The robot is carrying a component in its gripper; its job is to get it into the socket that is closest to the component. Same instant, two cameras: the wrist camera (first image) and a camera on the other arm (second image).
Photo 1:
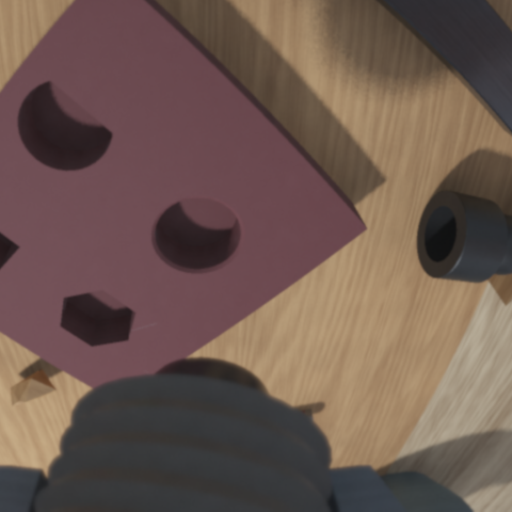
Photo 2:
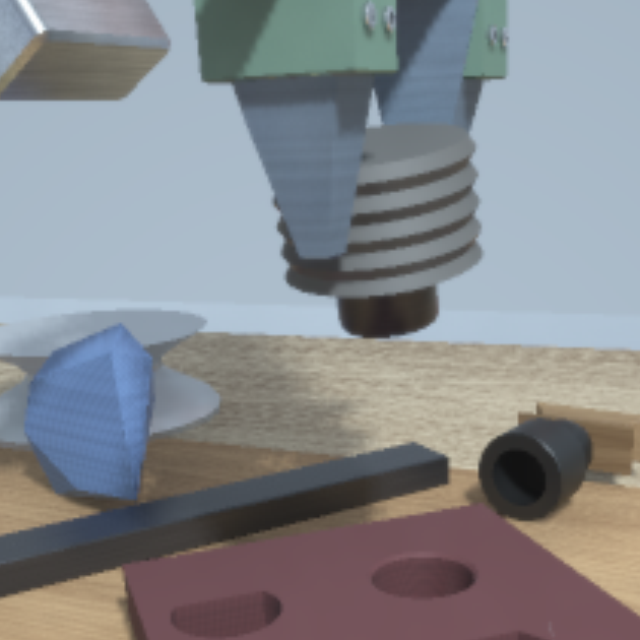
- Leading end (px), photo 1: [209, 396]
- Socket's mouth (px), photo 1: [198, 237]
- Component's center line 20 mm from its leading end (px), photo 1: [190, 492]
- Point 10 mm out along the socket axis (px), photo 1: [198, 257]
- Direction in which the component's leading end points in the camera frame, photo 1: [0.18, -0.53, 0.83]
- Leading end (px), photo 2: [389, 320]
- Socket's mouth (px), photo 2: [422, 574]
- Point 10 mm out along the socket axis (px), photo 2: [422, 536]
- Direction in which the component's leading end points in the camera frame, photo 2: [0.13, 0.84, 0.52]
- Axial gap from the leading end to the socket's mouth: 61.8 mm
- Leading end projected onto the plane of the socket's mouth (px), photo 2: [396, 568]
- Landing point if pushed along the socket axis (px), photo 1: [200, 215]
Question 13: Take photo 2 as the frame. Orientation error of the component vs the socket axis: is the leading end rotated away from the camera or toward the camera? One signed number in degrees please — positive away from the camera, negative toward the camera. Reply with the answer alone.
10
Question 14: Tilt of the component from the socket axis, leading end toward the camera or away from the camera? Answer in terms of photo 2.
Away
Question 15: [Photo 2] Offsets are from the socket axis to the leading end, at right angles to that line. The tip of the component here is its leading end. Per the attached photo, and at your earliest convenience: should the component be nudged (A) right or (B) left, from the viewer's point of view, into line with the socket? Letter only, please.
A
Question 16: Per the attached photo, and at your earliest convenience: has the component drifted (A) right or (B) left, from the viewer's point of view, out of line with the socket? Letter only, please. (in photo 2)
B
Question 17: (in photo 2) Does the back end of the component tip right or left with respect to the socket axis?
Left
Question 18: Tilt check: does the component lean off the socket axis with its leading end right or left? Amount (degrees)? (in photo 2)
Right, 5°
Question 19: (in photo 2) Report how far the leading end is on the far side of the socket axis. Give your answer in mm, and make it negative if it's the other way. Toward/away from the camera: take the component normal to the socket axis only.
3.4
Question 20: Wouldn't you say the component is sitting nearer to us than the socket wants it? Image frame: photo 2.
No
